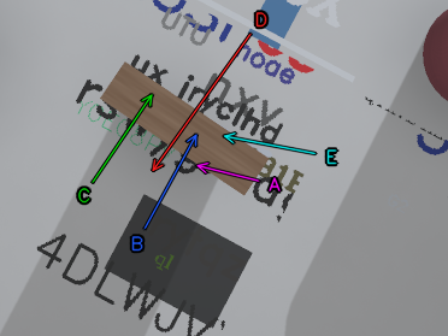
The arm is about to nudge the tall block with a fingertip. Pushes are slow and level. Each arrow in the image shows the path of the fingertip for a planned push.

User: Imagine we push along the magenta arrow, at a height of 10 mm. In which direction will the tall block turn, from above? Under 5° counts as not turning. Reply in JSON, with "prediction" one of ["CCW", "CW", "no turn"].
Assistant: {"prediction": "CW"}

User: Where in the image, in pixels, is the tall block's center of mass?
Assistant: (179, 128)

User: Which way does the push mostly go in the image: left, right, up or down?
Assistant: left

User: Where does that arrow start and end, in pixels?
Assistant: From (258, 180) to (197, 165)
